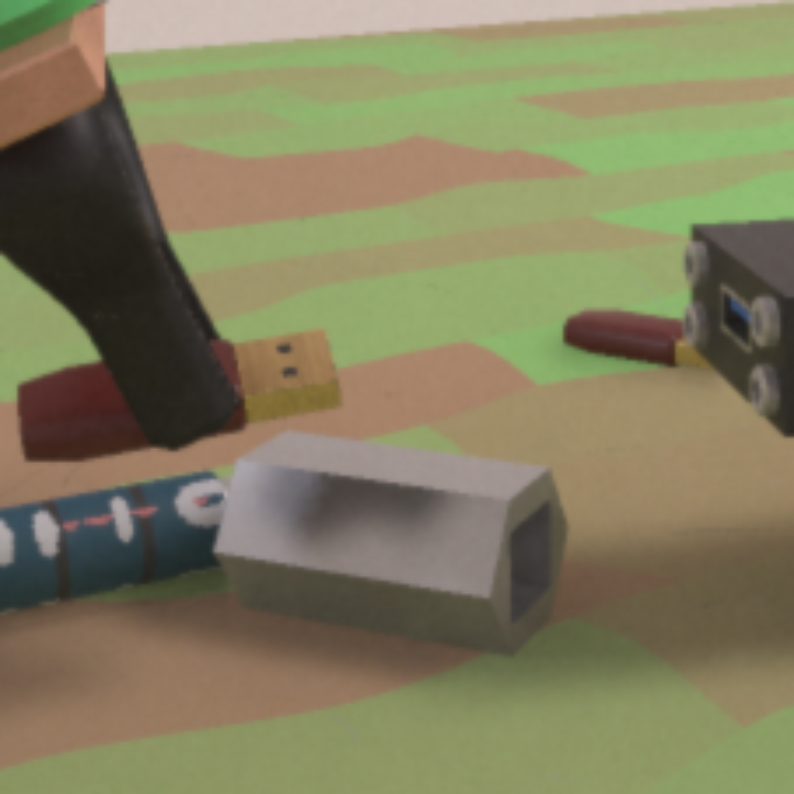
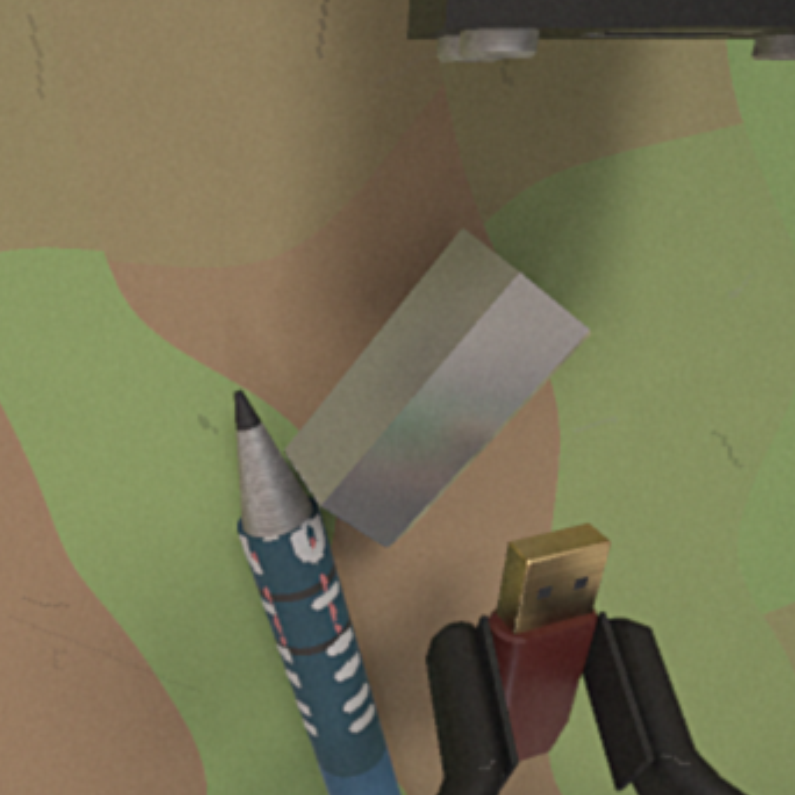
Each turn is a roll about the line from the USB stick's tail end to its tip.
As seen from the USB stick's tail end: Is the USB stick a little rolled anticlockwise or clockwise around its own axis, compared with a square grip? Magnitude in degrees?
Clockwise, 17.4°
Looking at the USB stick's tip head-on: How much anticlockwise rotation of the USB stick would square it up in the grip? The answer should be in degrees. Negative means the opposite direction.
-17.4
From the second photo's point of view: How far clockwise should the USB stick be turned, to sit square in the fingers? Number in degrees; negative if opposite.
17.4
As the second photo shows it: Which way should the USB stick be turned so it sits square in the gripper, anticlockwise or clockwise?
Clockwise
